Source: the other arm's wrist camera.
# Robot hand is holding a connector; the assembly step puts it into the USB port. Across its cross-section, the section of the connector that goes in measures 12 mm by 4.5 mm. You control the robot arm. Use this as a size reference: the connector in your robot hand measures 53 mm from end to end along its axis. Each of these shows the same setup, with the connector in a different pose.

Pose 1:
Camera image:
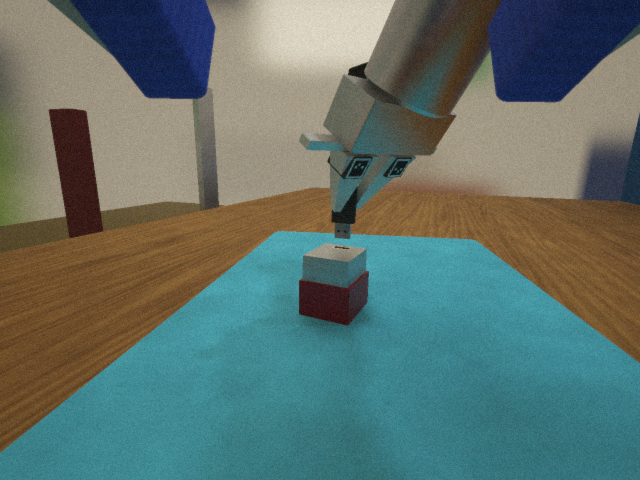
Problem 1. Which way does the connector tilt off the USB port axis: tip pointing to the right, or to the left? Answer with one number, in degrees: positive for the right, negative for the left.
-1
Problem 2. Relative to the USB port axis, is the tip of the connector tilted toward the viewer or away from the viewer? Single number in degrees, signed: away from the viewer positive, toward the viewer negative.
-5
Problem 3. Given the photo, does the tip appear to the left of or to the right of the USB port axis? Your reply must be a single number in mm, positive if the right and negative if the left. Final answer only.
+0.2
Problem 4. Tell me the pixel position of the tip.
(342, 238)
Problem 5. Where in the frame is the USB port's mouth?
(341, 247)

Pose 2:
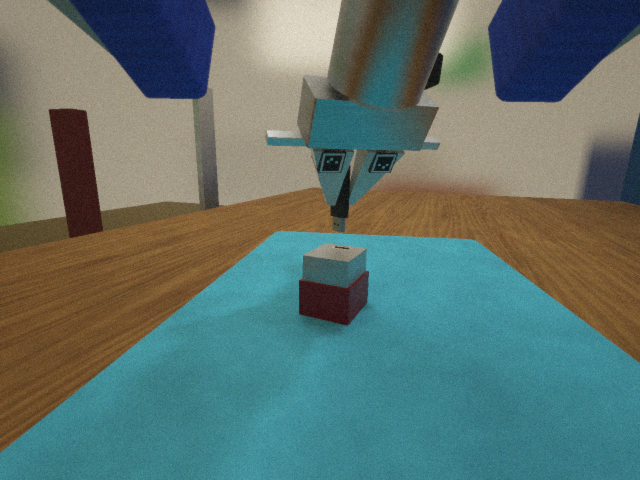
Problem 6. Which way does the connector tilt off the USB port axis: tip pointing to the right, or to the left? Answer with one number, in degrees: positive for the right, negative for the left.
-1
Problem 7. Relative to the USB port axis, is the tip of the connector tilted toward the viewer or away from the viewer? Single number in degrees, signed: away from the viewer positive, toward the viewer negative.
-1
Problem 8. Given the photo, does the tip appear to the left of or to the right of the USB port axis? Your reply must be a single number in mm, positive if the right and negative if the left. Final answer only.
-3.0
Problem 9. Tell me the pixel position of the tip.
(338, 231)
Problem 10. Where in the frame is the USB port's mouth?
(341, 247)
